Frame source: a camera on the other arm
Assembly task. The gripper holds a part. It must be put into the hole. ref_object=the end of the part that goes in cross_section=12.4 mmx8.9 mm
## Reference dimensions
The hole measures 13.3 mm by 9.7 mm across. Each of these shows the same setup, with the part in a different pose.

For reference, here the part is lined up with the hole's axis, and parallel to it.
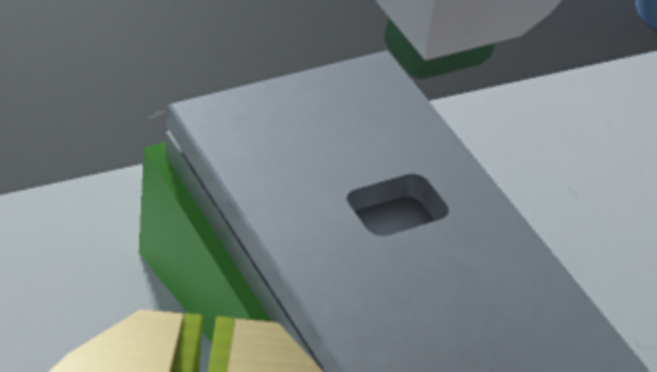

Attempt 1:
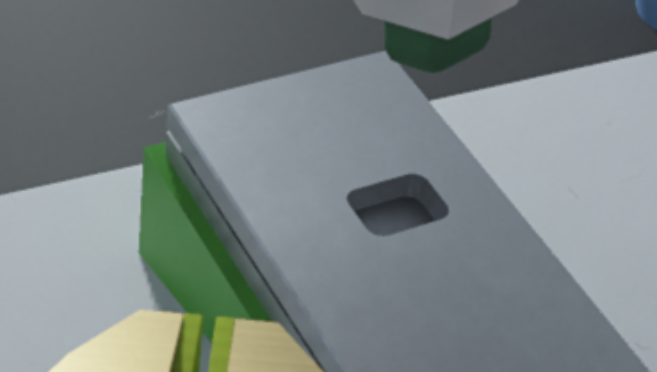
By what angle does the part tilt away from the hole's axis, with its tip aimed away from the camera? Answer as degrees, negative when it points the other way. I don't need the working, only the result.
-13

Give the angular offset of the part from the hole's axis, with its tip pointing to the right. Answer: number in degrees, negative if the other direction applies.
11

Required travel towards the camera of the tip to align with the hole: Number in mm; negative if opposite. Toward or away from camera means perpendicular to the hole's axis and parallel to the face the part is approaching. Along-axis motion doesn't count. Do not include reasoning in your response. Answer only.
0

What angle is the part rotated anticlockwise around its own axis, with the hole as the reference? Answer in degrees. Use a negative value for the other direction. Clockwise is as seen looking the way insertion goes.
20

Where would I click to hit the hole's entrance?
(397, 204)

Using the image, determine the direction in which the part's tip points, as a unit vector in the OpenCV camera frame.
[0.04, 0.78, 0.62]

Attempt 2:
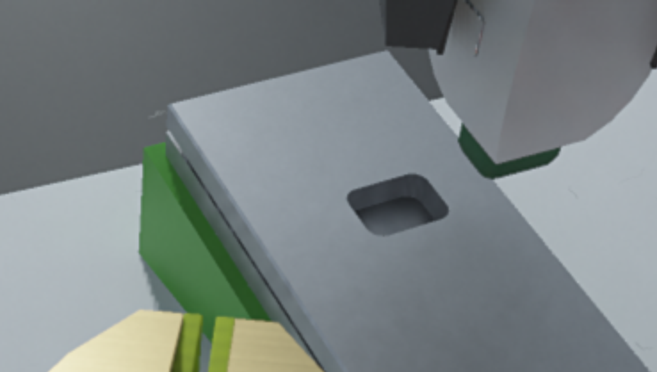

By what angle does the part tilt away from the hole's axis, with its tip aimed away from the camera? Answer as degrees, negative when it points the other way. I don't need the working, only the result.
-1

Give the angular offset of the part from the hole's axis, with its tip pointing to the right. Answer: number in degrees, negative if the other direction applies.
3

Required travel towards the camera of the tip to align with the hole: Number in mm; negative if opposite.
4

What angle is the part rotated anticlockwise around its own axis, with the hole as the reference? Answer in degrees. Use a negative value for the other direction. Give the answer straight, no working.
-3

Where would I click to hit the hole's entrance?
(397, 204)

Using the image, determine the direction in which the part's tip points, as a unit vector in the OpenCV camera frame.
[-0.07, 0.62, 0.78]

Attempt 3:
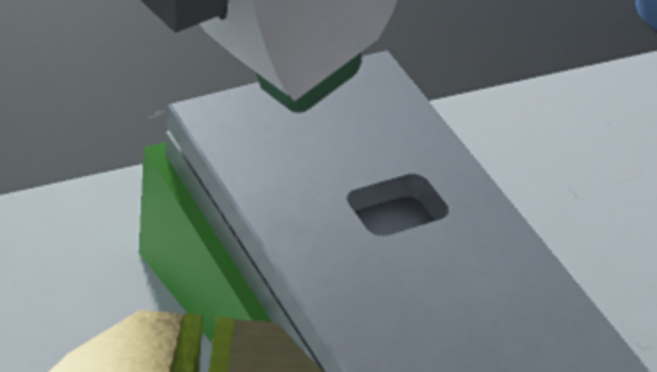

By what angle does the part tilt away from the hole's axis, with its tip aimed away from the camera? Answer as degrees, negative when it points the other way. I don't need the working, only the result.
7

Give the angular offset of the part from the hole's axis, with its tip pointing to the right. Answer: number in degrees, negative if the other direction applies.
17

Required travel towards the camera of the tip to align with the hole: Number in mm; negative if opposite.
1

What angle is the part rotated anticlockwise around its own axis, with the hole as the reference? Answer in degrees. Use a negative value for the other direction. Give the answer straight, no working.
11

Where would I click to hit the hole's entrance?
(397, 204)

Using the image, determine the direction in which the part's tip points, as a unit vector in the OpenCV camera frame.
[0.21, 0.53, 0.82]
